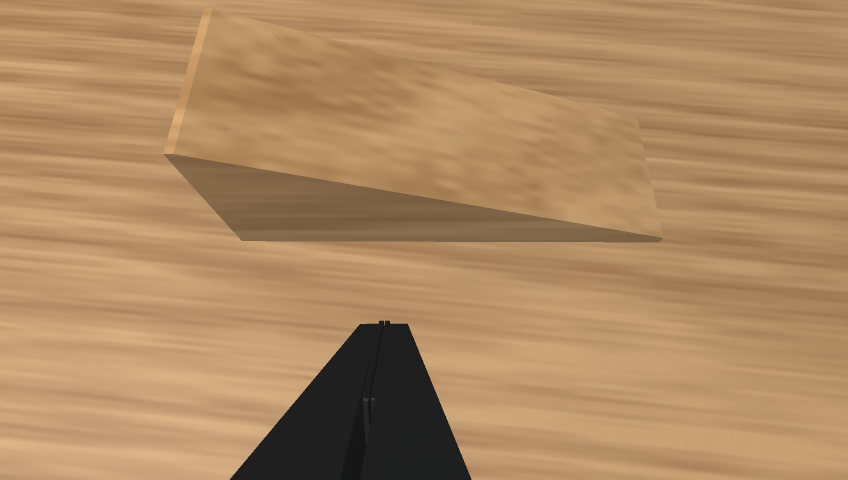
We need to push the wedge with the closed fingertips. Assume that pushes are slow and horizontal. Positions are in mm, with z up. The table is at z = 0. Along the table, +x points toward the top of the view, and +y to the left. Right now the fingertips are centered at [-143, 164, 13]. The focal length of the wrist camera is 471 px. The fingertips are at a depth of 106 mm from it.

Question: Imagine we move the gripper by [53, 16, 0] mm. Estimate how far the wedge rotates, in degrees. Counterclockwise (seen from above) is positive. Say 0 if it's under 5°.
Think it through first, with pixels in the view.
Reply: The push goes from [386, 354] to [332, 157].
In the view, it goes mostly up.
The center of mass is at [386, 150]. Projected to the push's height, it's at [387, 154].
The push's line passes left of the center of mass.
Pushing up, left of the center of mass, turns it clockwise.
Answer: -21

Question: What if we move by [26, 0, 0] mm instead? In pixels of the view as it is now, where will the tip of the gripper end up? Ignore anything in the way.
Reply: [389, 246]
